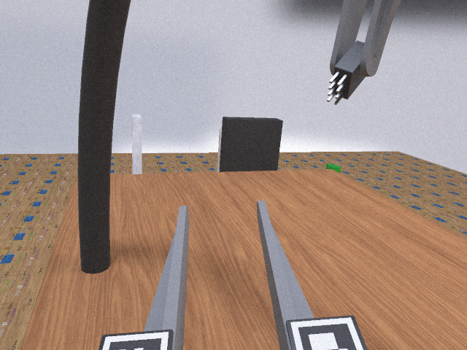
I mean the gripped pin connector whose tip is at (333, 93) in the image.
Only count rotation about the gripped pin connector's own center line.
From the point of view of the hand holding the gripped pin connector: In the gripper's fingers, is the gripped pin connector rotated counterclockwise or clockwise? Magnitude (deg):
24 deg counterclockwise
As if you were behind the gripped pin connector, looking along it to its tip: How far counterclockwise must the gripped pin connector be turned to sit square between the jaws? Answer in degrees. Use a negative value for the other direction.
-24
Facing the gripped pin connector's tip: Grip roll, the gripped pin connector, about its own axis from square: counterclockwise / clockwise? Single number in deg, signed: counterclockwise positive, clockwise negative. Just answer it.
-24
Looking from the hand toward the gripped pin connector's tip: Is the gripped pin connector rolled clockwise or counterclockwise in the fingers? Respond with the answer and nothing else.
counterclockwise
